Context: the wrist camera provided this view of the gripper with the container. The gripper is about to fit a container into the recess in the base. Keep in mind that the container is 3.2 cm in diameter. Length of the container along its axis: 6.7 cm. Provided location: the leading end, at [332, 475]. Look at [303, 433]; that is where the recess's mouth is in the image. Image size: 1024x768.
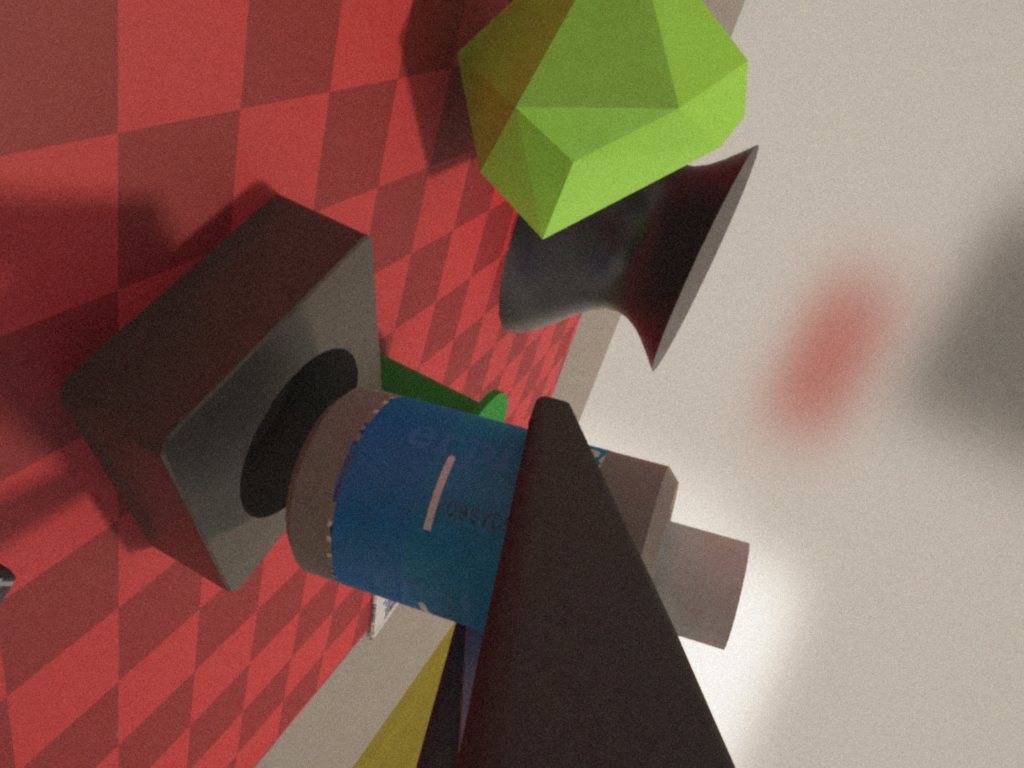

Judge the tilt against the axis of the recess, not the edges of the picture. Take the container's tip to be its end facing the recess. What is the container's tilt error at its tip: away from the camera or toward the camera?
The tip is off by 5° away from the camera.

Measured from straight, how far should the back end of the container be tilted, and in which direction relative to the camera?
5°, away from the camera

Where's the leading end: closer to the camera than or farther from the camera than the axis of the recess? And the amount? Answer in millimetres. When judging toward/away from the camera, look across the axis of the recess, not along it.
closer, 5.5 mm

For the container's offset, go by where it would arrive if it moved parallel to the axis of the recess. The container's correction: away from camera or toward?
Away from the camera.

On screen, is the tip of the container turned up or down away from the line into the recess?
down

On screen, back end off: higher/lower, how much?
Higher, 11°

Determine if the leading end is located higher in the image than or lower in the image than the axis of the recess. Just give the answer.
lower

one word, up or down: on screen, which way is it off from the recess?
down

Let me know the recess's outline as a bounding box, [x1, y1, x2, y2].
[240, 348, 357, 517]

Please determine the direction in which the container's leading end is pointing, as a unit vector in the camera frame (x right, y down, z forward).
[-0.94, -0.23, 0.25]

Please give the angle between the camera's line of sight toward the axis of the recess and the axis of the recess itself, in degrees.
66°

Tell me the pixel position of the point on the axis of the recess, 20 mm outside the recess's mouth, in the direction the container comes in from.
[398, 484]

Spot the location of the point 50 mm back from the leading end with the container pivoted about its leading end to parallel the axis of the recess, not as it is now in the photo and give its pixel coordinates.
[601, 621]
